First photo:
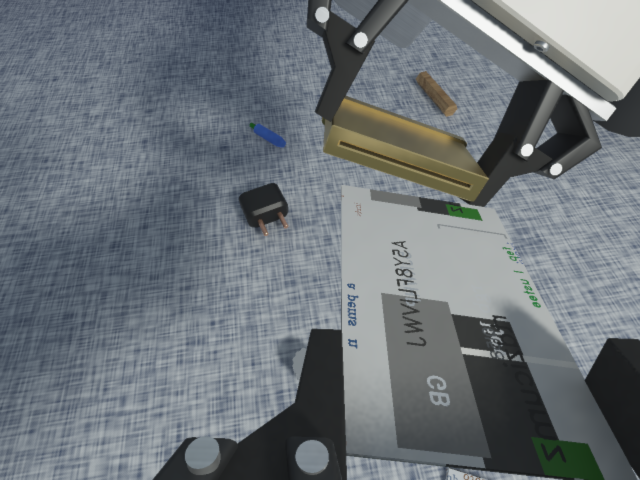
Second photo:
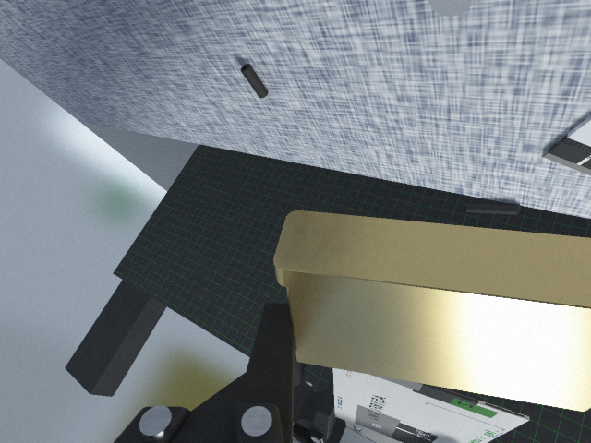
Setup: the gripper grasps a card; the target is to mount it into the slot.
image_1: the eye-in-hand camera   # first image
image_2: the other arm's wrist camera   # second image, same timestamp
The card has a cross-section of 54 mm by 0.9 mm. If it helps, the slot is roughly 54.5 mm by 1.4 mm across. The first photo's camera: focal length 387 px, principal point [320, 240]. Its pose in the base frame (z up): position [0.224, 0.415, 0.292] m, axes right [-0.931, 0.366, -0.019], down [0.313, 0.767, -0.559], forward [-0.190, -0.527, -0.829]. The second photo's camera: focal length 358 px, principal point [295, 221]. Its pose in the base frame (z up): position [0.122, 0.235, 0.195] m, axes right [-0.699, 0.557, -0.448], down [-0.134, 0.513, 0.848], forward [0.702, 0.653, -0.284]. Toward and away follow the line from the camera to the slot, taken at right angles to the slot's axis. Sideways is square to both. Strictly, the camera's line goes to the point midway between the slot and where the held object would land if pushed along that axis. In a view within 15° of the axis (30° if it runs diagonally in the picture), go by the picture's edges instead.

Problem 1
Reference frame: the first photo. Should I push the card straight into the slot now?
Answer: Not yet. Tilt the card's tail end 2.4 degrees to the right and 3.9 degrees toward the viewer, pivoting on its tip. Turn it 9.4 degrees clockwise, as seen from its tail end. Shift the card 3 mm toward the viewer. Then slide it straight in.
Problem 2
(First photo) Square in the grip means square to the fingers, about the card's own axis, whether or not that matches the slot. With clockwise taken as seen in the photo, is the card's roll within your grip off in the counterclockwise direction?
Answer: No
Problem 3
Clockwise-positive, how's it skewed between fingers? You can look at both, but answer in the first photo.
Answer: +7.9°
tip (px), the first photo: [418, 197]
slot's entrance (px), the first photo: [407, 165]
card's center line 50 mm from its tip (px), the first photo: [449, 310]
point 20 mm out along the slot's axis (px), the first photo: [416, 190]
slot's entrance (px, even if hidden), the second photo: [429, 362]
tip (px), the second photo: [423, 383]
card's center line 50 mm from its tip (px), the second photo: [400, 420]
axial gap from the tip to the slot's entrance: 19 mm
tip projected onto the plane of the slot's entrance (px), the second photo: [438, 354]
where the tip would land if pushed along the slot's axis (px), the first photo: [409, 173]
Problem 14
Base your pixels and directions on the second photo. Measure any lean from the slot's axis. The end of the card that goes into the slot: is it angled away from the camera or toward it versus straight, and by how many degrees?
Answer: Toward the camera, 4.5°
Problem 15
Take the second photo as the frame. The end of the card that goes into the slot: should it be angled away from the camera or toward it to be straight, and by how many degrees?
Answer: Away from the camera, 4.5°
